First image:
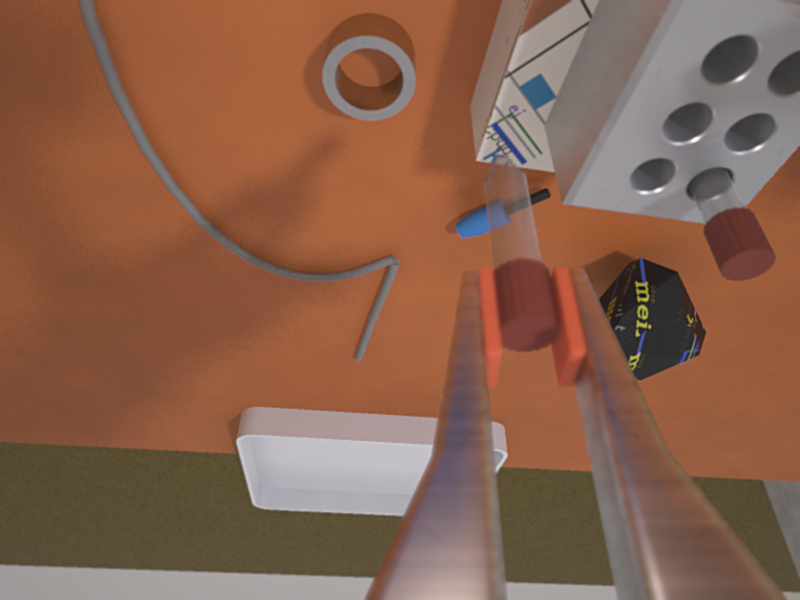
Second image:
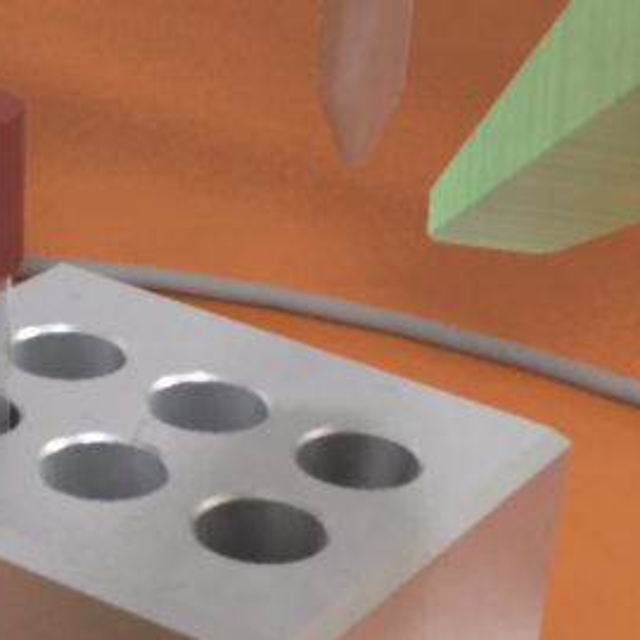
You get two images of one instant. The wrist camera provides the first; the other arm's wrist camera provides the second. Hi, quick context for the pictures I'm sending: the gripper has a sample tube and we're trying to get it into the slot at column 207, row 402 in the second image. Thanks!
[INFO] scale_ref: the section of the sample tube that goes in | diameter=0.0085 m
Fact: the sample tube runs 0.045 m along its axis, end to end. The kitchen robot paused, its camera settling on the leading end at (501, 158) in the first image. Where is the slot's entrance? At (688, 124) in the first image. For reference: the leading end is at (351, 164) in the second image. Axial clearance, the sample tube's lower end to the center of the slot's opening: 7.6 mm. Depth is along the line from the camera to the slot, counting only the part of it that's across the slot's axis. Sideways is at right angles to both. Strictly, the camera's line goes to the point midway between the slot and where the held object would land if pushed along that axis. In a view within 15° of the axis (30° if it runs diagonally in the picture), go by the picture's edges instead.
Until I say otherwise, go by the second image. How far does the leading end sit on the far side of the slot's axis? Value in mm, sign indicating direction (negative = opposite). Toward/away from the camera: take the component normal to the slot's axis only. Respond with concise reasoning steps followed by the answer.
The second image: leading end at (351, 164), slot at (207, 402)
The first image: leading end at (501, 158), slot at (688, 124)
Let g be the gap along the axis, d the offset away from the second image's camera, and s the offset to the right in the second image
s ≈ 11.2 mm
In the second image it looks 24.0 mm out along the axis: 0.9 g + 0.44 d - 0.02 s = 24.0
In the first image it looks -33.8 mm across the axis (right is positive): -0.95 d + 0.31 s = -33.8
Solving: g = 7.7 mm, d = 39.2 mm
Final answer: +39.2
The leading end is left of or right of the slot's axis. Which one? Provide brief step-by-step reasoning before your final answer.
Leading end at (351, 164), slot at (207, 402)
Gap along the axis ≈ 7.6 mm
Pushed straight in, it lands at (344, 237)
Its miss has a component of 121.3 px right
Scale that way ≈ 10.87 px/mm
Offset = 121.3 / 10.87 = 11.2 mm
Final answer: Right
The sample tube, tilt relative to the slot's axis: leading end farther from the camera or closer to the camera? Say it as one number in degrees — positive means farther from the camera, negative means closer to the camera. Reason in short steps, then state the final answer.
If it were straight, the sample tube would be seen about 70° from end-on
It's seen about 70° from end-on
Its rear end leans 70 - 70 = 0°
Final answer: 0
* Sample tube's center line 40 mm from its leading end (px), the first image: (524, 309)
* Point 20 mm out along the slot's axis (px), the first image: (717, 187)
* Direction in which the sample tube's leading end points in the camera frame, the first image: [0.01, -0.80, 0.60]
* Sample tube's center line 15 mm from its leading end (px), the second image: (366, 9)
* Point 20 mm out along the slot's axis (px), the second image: (222, 172)
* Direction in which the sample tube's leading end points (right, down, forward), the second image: [-0.08, 0.82, 0.57]
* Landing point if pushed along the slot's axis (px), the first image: (498, 135)
